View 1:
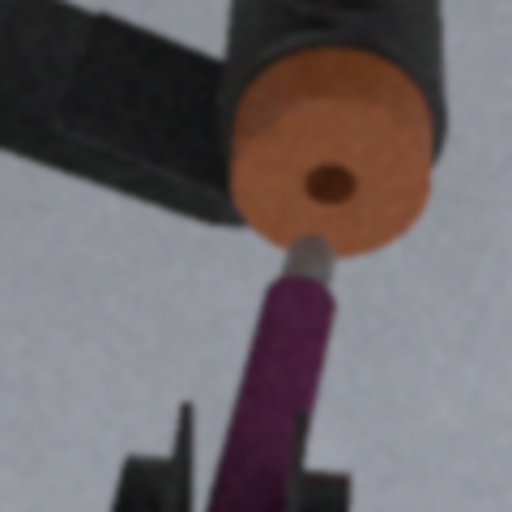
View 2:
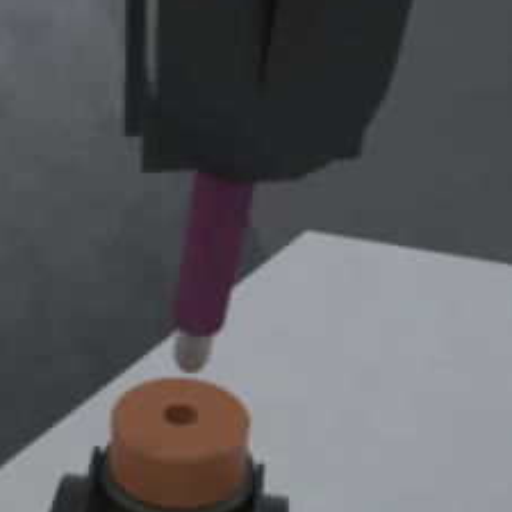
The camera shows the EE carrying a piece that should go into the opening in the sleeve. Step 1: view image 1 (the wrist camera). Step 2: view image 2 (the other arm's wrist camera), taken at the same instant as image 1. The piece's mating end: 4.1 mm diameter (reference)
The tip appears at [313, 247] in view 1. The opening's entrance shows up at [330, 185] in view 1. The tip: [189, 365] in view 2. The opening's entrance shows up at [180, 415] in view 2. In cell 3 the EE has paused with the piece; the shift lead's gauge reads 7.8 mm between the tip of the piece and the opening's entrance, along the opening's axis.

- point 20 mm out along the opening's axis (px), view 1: [326, 348]
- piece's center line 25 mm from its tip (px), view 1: [255, 483]
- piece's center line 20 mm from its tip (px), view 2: [219, 209]
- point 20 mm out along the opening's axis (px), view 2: [190, 262]
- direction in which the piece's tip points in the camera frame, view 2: [-0.10, 0.68, 0.73]
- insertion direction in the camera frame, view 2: [-0.02, 0.77, 0.64]
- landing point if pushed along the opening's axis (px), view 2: [185, 420]
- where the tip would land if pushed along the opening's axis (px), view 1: [315, 187]

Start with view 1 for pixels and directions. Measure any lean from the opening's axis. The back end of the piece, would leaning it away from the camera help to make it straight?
No

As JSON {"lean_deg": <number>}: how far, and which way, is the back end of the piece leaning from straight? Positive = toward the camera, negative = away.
{"lean_deg": -3}

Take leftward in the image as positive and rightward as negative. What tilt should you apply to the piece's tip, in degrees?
8°

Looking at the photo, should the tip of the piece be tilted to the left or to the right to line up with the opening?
To the left.

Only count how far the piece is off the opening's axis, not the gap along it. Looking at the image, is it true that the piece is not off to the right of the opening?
Yes
